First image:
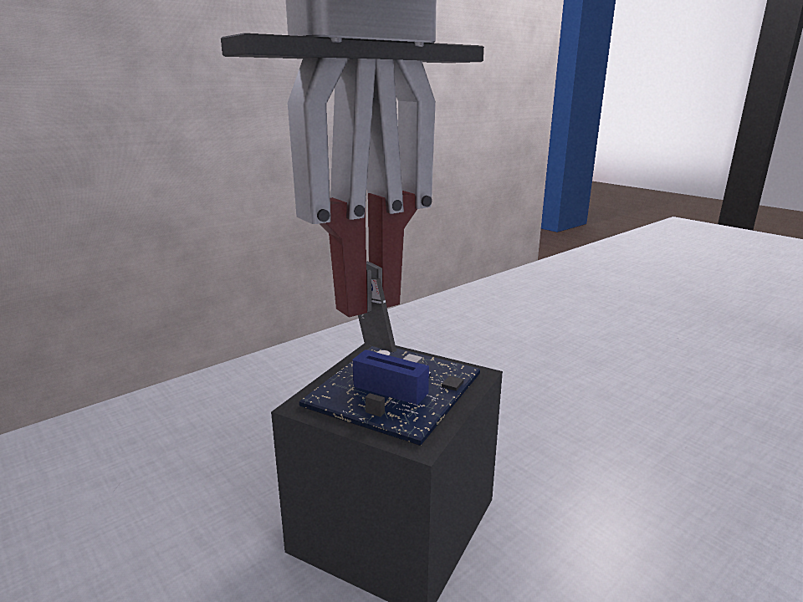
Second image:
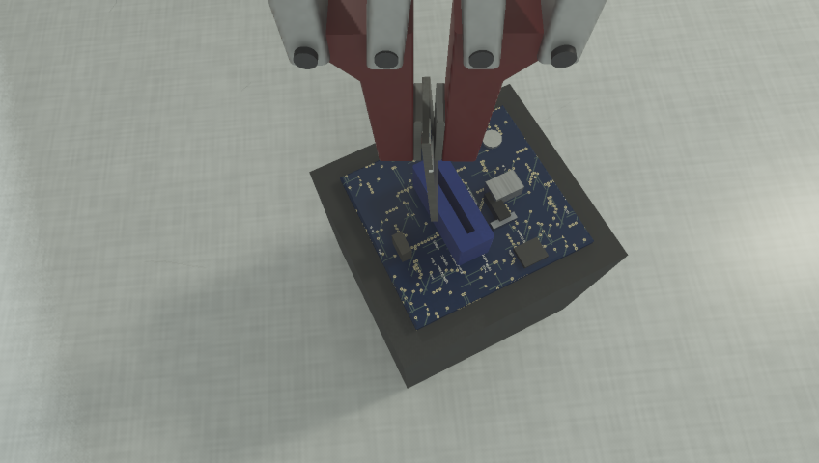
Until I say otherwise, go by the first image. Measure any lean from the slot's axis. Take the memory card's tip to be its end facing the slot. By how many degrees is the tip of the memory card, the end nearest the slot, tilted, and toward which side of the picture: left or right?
11.8° to the right
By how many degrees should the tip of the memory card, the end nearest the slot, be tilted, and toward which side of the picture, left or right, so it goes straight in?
11.8° to the left
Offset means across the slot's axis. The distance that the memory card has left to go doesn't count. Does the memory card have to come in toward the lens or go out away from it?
out
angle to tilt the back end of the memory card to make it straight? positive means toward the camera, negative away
+7.8°
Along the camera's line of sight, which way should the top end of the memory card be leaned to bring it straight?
Toward the camera
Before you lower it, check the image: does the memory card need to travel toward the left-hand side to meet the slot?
No
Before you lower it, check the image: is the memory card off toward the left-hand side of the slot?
Yes
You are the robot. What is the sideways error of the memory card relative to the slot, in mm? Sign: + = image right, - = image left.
-4.6 mm
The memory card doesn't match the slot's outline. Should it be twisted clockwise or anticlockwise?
anticlockwise
